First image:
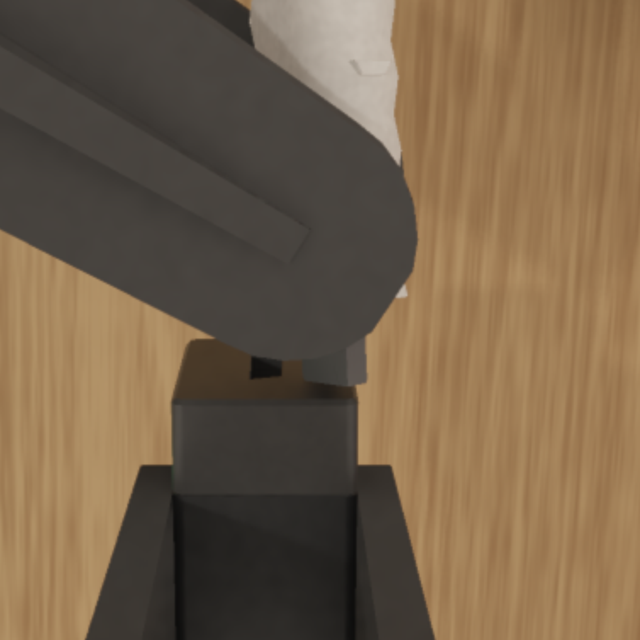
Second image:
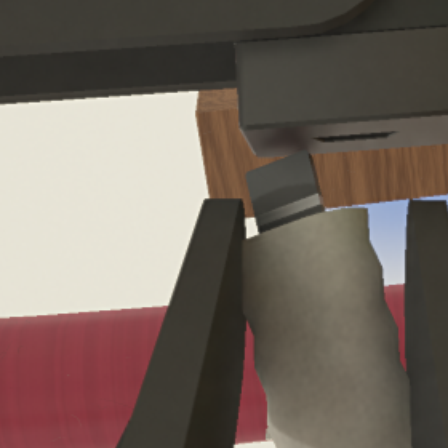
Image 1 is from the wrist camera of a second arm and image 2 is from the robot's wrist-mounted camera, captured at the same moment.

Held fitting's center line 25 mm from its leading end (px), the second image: (344, 427)
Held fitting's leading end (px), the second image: (281, 161)
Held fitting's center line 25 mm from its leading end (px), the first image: (322, 64)
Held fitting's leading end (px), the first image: (337, 382)
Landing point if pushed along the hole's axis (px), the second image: (281, 154)
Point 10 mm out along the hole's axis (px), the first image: (265, 250)

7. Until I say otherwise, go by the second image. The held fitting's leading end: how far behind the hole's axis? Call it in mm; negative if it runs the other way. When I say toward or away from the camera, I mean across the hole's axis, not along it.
+6

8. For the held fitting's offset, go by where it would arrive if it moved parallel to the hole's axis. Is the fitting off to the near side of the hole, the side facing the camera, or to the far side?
far
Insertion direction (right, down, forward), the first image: [0.00, 0.97, 0.24]
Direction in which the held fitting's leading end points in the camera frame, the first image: [0.05, 1.00, 0.07]
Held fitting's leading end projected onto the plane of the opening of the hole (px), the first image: (337, 390)

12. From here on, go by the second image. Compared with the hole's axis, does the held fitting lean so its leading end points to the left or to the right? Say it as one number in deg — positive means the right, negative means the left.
-10

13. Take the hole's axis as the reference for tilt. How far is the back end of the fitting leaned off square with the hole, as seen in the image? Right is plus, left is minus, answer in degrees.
10°
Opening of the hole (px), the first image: (265, 366)

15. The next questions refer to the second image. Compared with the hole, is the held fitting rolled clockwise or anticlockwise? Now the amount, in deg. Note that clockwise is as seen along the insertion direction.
Anticlockwise, 28°

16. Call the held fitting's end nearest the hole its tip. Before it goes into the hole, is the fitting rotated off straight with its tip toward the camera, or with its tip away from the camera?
It's rotated with its tip away from the camera.
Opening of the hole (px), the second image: (356, 137)
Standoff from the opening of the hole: 1 mm
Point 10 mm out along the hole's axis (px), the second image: (364, 247)

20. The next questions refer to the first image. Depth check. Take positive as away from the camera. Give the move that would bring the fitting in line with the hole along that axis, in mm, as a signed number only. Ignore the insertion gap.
+7

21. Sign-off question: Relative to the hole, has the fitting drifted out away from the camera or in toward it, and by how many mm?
In toward the camera, 7 mm
